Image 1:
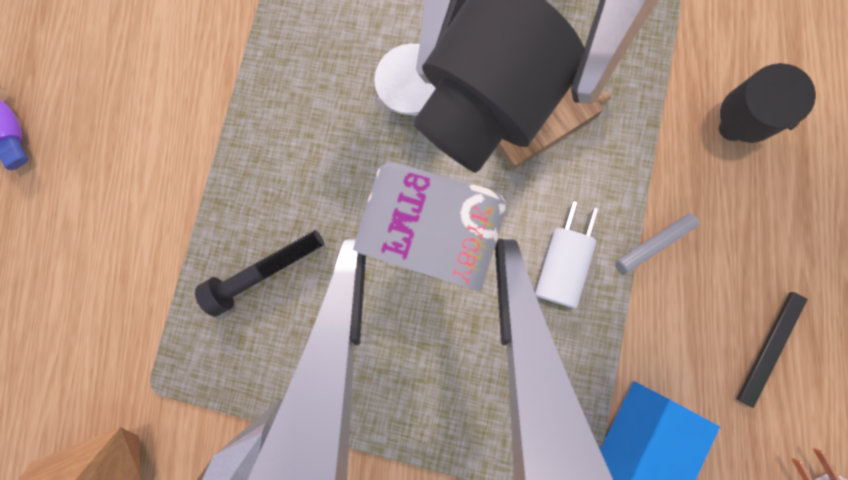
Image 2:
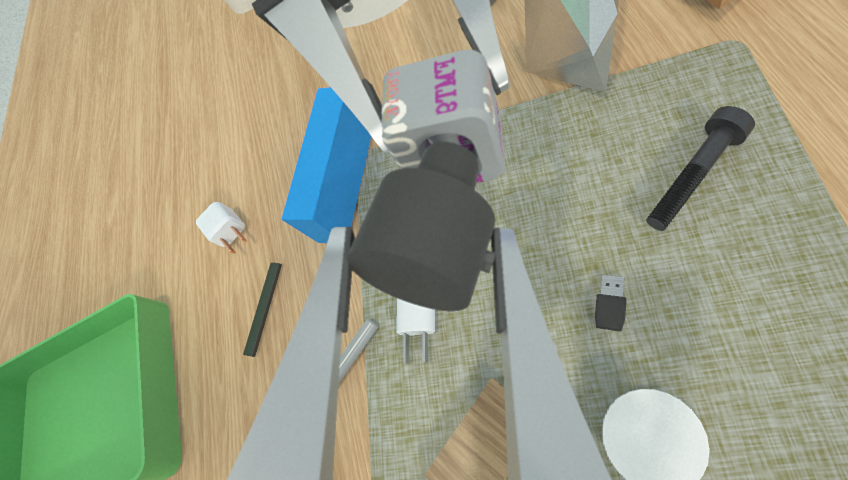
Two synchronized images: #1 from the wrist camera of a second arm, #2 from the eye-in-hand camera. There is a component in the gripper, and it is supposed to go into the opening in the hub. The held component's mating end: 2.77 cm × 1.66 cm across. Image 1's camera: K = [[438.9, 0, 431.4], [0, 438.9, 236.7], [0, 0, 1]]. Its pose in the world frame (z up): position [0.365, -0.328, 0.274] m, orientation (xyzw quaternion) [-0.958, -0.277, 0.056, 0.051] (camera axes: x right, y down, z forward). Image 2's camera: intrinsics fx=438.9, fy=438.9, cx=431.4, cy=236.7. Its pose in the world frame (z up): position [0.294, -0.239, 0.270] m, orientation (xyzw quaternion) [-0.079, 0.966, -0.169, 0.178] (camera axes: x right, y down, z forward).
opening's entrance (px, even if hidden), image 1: (445, 191)
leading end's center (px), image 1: (445, 150)
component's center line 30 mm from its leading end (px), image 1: (511, 56)
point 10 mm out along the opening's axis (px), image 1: (455, 158)
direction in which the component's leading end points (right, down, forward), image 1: [-0.58, 0.81, 0.10]
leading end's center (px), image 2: (451, 169)
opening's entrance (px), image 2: (451, 160)
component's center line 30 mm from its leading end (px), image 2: (417, 257)
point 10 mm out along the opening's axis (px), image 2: (452, 186)
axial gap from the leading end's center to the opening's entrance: 9.3 mm
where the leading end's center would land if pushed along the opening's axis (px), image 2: (450, 144)
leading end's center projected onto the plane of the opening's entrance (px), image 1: (435, 182)
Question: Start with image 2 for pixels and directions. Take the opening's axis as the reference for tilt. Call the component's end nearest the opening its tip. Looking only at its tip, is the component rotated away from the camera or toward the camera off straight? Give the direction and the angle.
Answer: Away from the camera, 2°
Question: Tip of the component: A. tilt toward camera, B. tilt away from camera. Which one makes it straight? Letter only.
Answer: A
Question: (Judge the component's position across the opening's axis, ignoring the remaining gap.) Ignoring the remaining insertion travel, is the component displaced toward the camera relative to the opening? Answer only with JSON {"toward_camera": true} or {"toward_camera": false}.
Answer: {"toward_camera": true}
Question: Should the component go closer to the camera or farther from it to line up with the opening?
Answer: Farther
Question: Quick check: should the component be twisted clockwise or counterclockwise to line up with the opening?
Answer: counterclockwise
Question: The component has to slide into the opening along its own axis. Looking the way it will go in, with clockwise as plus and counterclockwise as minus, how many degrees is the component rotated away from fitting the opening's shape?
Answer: +18°
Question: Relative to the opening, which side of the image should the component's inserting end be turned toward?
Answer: Left
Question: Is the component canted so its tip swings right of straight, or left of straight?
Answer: Right
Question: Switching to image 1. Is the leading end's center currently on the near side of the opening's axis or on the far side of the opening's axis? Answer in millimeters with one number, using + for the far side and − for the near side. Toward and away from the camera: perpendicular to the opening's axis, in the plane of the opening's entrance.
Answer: -8.1
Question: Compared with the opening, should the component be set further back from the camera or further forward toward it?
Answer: Further back
